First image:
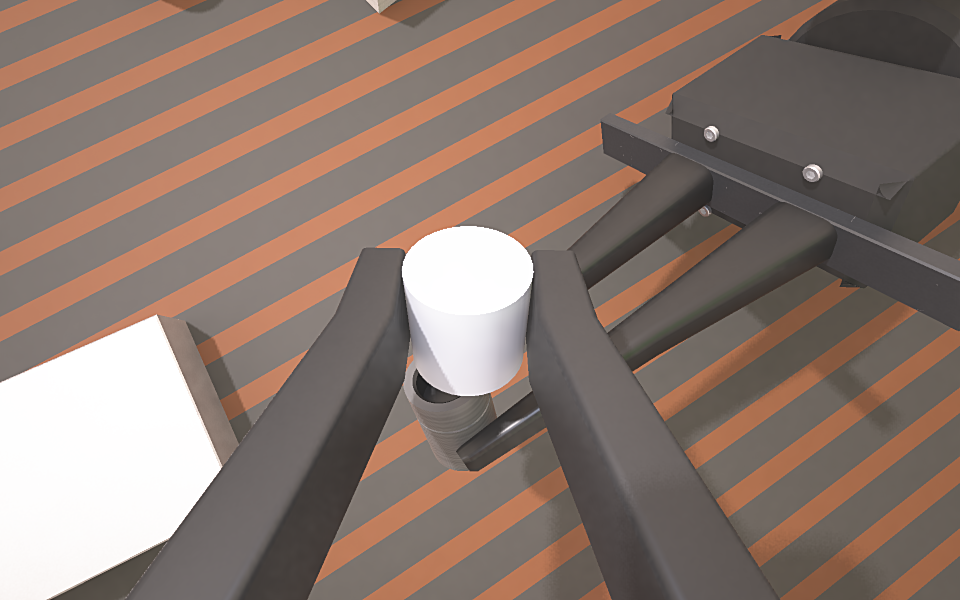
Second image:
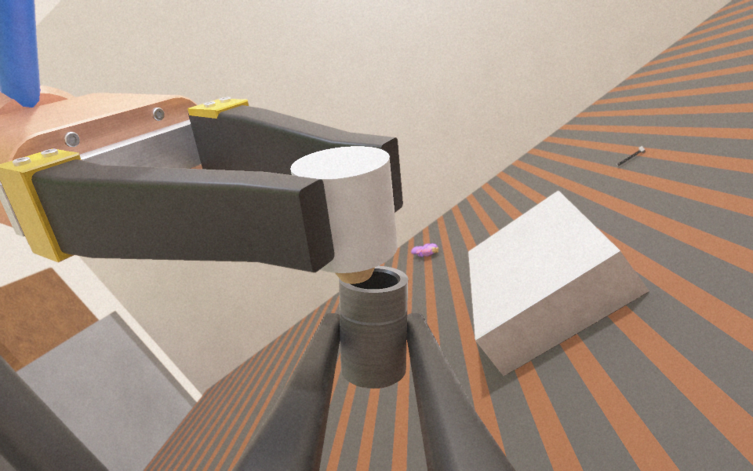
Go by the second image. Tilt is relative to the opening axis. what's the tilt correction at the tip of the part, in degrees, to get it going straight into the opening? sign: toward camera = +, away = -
+8.2°
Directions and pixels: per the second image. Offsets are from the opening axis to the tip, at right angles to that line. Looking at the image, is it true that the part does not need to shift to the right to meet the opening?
No
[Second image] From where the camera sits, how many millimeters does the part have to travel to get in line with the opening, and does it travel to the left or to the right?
5.2 mm, to the right
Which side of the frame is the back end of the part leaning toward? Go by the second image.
Left
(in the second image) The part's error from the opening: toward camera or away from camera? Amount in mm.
Toward camera, 5.0 mm.
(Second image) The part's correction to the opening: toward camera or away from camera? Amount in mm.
Away from camera, 5.0 mm.
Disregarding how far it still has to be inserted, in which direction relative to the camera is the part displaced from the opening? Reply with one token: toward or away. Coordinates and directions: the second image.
toward
